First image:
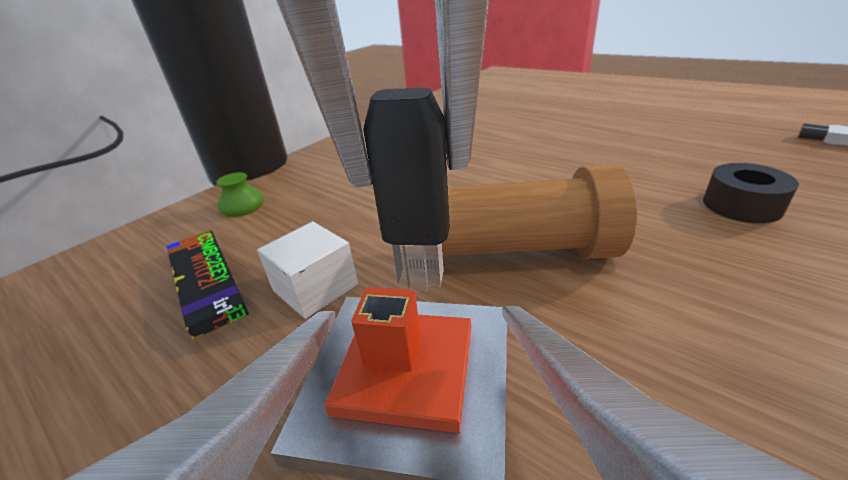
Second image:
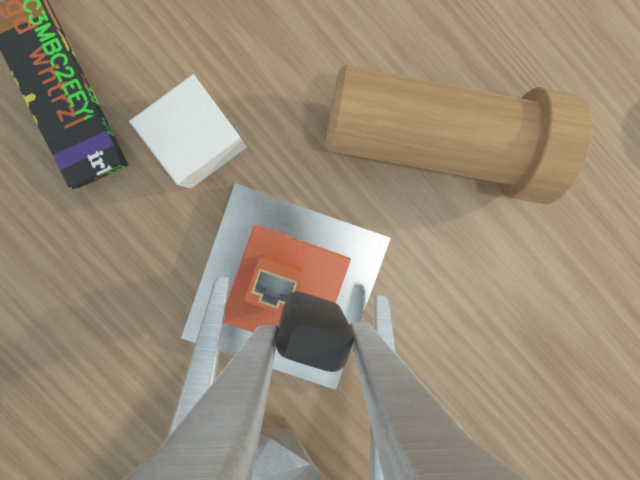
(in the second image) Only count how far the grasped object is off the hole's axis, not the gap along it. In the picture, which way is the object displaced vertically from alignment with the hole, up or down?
Down
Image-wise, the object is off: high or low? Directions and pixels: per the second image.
Low
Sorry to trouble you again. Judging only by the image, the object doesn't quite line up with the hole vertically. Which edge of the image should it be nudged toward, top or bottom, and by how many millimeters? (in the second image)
Top, 4.4 mm
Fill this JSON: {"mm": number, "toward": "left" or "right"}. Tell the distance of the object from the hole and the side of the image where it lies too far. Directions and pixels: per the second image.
{"mm": 11.6, "toward": "right"}
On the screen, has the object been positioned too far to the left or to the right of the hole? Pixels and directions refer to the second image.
It has been positioned too far to the right.
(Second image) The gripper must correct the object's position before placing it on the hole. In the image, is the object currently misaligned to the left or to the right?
To the right
